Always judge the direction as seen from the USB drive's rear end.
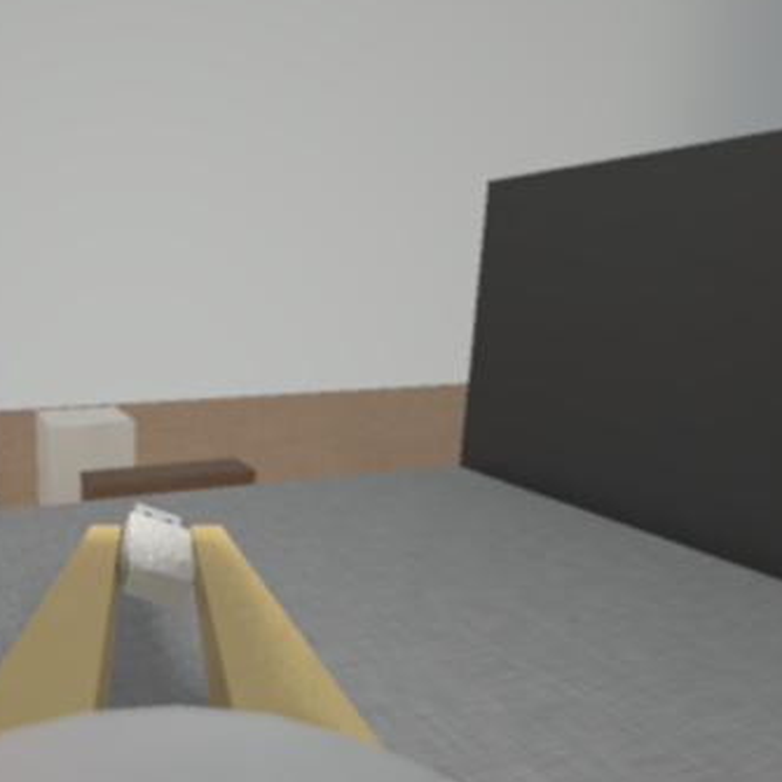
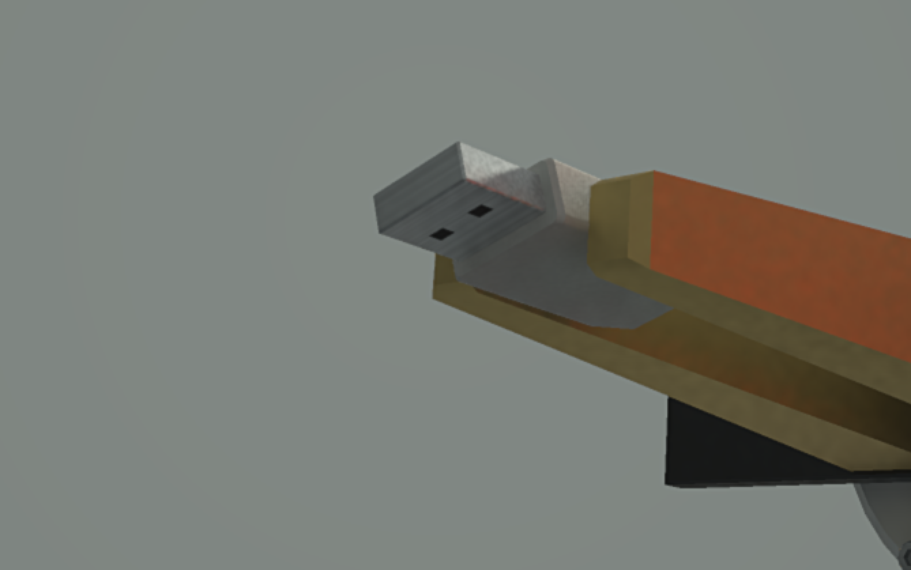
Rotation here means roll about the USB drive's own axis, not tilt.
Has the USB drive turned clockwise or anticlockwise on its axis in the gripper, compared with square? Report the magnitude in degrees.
Clockwise, 19°
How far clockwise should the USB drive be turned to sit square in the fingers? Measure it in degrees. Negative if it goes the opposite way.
-19
